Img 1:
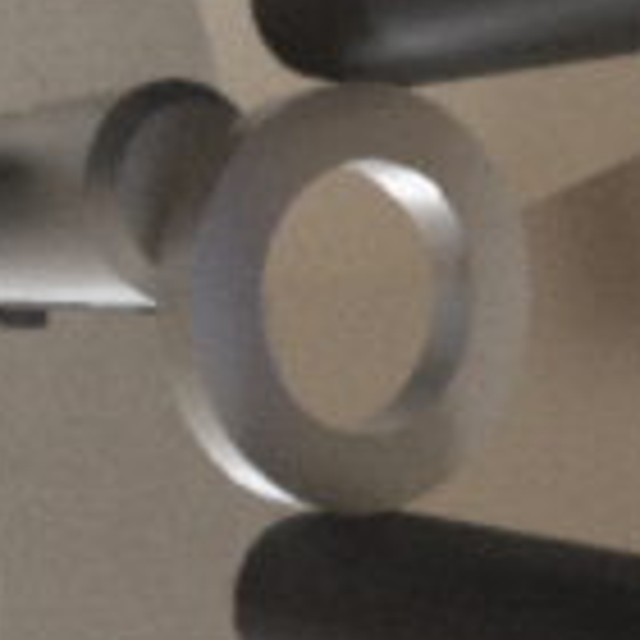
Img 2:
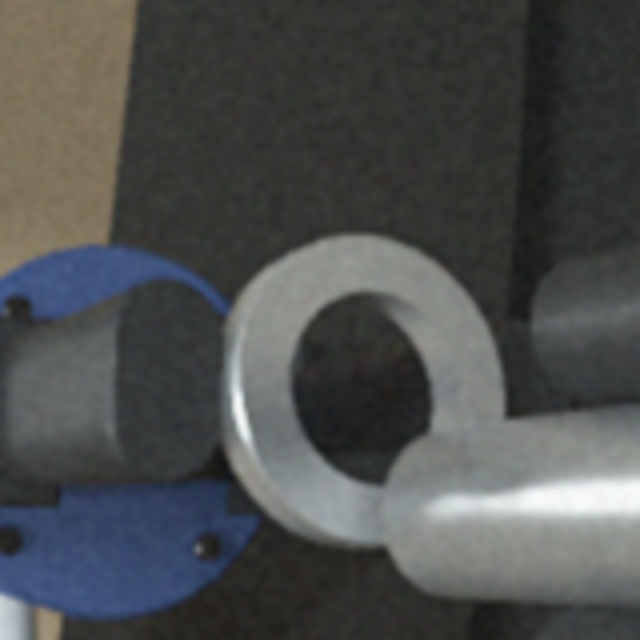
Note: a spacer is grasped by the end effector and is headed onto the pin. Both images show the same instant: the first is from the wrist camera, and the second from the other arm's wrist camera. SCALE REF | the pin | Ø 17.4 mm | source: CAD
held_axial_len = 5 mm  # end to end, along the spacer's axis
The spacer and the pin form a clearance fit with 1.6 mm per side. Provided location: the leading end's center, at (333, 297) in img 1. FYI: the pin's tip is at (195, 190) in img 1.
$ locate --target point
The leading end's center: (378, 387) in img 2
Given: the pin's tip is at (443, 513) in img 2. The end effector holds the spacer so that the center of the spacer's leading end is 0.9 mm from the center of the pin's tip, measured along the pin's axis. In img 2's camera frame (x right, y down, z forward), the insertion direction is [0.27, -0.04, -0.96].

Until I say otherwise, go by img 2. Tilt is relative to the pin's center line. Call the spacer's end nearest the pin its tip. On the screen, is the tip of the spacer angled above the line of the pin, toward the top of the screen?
Yes
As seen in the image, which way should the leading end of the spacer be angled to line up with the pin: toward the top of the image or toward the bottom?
bottom
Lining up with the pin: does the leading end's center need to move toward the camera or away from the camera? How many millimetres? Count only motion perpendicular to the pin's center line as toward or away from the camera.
Away, 5.8 mm
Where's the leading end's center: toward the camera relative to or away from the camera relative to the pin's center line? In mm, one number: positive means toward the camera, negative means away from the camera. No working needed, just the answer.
5.8
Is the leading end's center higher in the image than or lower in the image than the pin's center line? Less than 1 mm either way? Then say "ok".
Higher
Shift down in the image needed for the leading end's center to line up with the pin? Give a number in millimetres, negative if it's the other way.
13.7
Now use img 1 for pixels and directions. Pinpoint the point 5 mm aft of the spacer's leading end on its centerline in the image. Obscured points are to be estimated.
(370, 297)
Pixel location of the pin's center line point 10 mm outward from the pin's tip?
(272, 183)
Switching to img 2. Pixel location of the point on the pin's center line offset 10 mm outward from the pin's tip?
(395, 514)
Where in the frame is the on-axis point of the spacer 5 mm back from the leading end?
(354, 394)
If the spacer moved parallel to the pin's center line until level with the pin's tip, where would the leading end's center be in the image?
(382, 387)
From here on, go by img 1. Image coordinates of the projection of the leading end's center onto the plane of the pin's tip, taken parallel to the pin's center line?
(325, 296)
